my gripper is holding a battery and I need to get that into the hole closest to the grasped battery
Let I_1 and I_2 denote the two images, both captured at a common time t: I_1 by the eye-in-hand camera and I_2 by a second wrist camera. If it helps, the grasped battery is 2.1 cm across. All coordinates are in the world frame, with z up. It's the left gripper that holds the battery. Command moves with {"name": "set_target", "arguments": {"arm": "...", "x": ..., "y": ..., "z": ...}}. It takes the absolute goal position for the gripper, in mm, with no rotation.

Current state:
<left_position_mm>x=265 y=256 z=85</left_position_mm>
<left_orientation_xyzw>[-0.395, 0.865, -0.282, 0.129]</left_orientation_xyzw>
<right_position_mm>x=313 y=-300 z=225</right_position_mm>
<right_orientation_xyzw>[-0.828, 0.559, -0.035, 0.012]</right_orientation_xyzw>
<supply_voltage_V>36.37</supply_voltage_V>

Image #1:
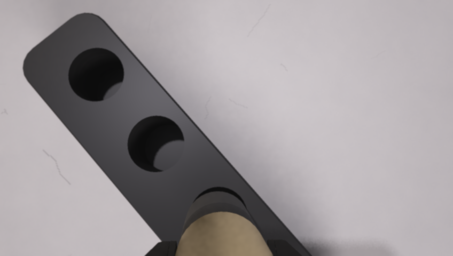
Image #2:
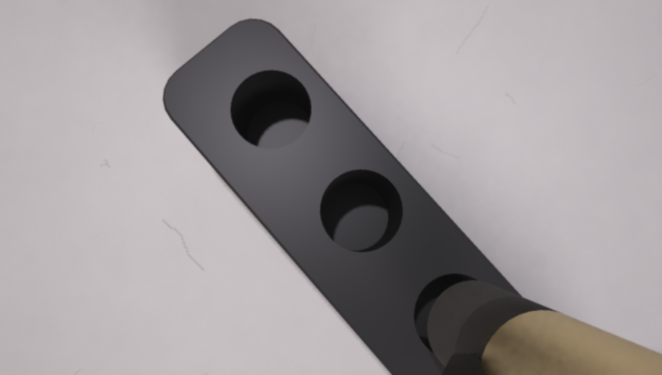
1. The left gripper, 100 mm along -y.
{"name": "set_target", "arguments": {"arm": "left", "x": 265, "y": 156, "z": 85}}
